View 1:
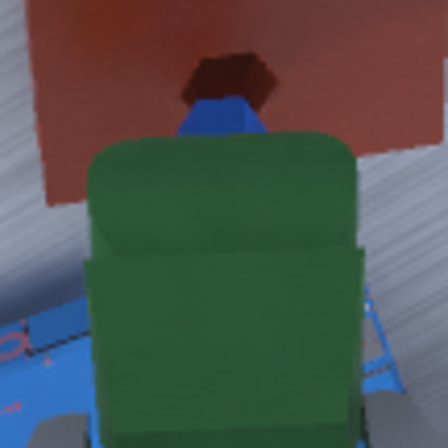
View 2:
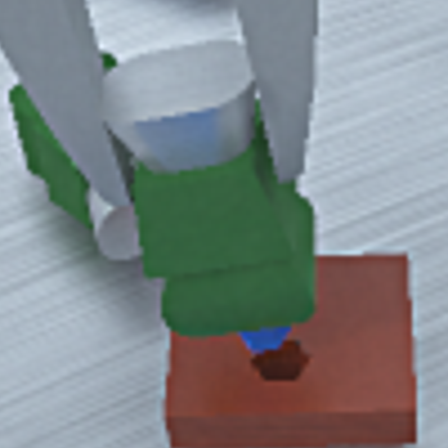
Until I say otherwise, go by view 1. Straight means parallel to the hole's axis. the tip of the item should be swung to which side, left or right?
left

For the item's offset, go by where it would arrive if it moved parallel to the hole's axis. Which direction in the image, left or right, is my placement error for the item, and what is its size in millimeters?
Left, 1.5 mm

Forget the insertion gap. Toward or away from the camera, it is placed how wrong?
Too much toward the camera

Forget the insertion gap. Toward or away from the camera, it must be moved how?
Away from the camera

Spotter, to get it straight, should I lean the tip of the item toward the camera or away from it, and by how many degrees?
Toward the camera, 2°

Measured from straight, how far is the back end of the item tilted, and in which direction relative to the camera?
2°, toward the camera
